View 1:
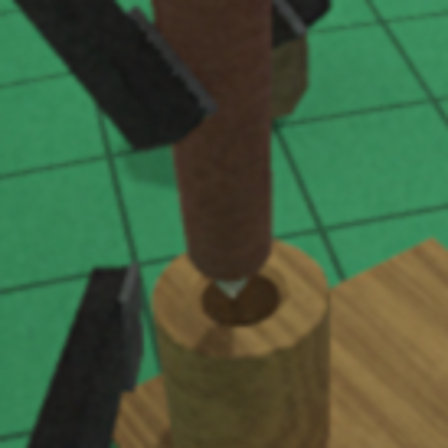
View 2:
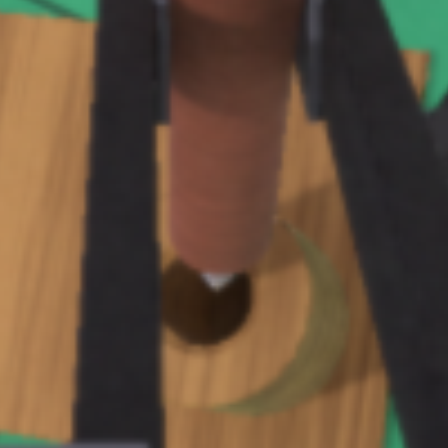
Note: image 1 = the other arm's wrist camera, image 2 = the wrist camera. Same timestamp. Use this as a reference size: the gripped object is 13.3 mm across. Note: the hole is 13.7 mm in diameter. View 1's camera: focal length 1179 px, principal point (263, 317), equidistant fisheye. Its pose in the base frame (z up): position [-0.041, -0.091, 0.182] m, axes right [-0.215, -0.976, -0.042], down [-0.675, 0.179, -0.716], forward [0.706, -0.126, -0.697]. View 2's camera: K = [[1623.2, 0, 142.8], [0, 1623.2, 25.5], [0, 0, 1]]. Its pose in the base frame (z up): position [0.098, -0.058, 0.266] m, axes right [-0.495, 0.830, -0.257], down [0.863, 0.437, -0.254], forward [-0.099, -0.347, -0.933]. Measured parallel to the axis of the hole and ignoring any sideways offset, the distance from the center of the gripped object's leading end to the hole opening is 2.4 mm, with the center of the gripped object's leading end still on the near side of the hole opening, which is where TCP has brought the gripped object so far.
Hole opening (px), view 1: (240, 292)
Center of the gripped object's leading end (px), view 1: (232, 293)
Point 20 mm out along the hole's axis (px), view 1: (233, 200)
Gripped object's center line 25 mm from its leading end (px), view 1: (227, 221)
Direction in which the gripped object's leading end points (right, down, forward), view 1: [0.01, 0.41, 0.91]
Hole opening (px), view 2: (202, 294)
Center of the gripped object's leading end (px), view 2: (217, 283)
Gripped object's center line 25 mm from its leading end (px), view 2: (222, 202)
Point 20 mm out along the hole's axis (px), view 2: (166, 278)
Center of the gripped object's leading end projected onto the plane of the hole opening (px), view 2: (221, 285)
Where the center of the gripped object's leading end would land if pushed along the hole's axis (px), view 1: (233, 303)
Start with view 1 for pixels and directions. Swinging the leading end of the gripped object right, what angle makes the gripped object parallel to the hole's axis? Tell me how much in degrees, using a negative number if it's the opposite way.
0
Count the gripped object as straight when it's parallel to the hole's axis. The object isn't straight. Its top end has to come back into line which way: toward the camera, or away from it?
away
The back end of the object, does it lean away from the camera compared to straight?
No
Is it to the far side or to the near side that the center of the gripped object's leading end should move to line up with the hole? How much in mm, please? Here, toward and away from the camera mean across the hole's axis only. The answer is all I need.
2.6 mm to the far side
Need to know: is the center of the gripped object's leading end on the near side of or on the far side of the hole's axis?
Near side
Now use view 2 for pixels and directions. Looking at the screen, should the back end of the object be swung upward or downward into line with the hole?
downward
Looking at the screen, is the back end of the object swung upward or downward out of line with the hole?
upward
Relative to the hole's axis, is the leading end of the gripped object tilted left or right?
Left
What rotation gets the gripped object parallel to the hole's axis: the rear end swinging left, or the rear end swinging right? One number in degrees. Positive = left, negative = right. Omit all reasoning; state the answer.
13
